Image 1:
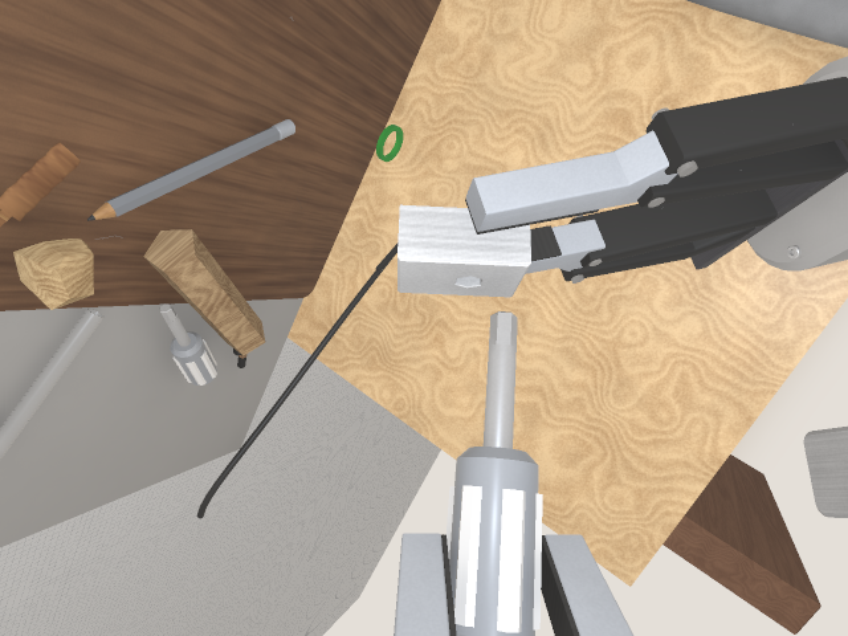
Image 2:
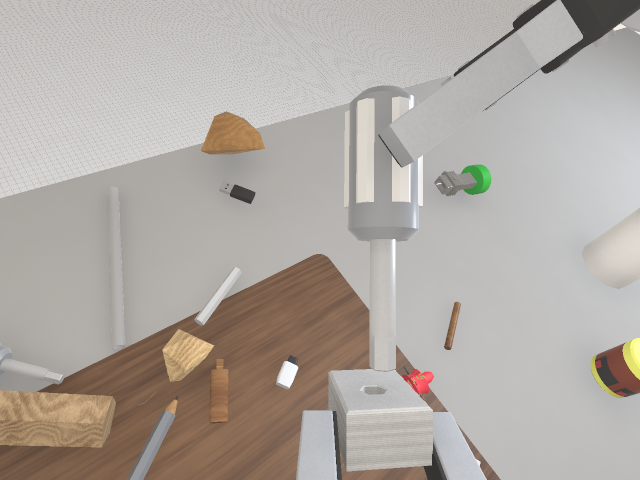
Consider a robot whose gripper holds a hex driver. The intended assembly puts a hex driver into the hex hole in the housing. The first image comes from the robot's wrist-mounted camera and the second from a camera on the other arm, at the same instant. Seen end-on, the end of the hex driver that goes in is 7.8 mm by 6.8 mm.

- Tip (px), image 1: (504, 315)
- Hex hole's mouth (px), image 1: (468, 282)
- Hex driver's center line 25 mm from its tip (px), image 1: (500, 400)
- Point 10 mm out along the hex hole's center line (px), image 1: (468, 314)
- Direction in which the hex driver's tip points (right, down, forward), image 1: [0.10, -0.93, 0.34]
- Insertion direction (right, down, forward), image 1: [0.03, -0.95, 0.32]
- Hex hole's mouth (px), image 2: (373, 389)
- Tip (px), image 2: (382, 369)
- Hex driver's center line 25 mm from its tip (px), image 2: (382, 284)
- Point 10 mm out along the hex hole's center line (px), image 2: (373, 358)
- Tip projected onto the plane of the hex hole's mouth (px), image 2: (382, 402)
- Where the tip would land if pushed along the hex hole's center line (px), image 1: (503, 283)
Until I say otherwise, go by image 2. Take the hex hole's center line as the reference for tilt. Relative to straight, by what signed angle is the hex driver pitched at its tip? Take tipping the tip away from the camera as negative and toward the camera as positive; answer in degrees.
+4.2°
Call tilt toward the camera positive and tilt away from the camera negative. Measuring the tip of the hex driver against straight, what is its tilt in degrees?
+4.2°
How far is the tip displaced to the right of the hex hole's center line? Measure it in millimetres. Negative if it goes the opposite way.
+2.8
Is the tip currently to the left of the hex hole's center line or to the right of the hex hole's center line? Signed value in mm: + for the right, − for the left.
+2.8
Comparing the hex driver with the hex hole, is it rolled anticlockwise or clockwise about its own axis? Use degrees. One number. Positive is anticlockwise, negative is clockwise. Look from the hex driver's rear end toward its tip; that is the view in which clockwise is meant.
-23.2
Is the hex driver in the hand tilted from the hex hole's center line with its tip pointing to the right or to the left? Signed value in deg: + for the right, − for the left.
-0.3
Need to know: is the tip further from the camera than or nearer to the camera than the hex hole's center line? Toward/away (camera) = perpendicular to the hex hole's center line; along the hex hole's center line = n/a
Nearer
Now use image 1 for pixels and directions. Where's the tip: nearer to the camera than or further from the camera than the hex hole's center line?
Further
